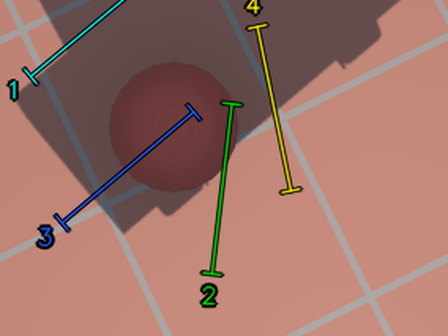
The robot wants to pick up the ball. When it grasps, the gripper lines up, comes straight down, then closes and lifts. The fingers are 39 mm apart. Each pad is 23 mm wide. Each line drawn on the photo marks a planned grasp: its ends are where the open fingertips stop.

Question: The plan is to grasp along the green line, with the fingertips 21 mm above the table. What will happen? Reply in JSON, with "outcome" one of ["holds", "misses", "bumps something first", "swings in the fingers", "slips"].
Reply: {"outcome": "bumps something first"}
